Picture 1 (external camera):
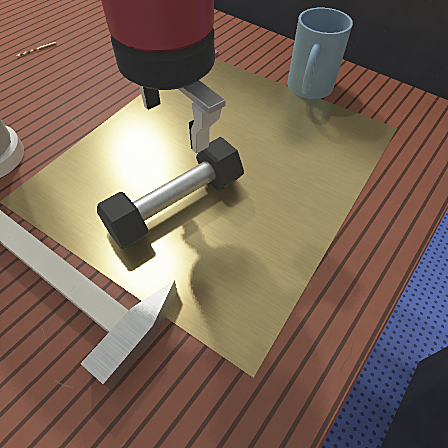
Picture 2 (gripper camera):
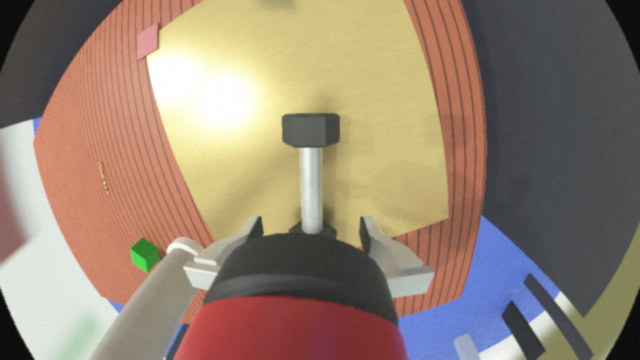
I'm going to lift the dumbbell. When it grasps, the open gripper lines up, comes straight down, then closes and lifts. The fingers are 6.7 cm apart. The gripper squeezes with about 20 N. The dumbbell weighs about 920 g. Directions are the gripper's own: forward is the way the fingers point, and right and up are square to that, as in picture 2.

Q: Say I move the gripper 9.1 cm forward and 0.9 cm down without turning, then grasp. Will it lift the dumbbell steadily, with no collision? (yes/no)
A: yes

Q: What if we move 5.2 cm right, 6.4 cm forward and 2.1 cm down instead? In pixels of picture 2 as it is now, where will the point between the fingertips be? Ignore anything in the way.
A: [366, 209]

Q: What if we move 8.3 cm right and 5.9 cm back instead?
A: [464, 276]
